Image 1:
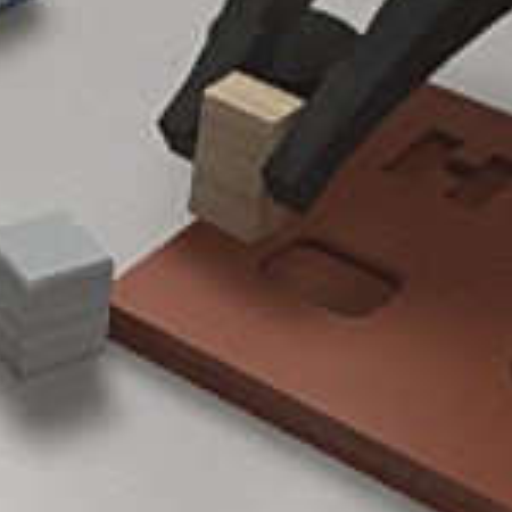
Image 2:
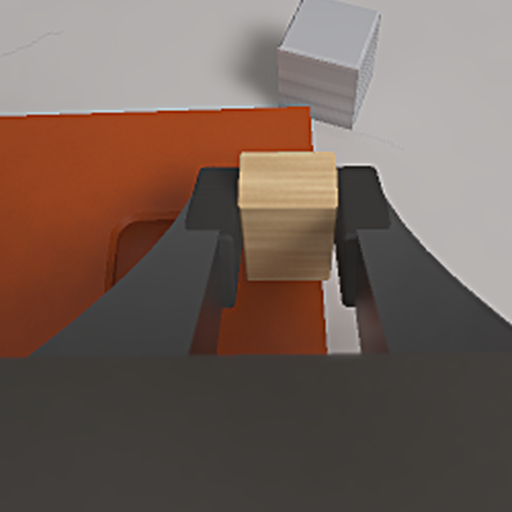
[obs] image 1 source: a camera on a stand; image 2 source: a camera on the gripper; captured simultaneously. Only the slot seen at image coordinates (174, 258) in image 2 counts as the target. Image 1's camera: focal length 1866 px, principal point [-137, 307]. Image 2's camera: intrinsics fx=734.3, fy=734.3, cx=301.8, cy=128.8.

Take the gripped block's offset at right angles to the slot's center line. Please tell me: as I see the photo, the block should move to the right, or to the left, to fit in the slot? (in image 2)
To the left
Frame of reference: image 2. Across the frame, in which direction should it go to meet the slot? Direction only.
left
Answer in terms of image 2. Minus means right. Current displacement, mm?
-21.4 mm
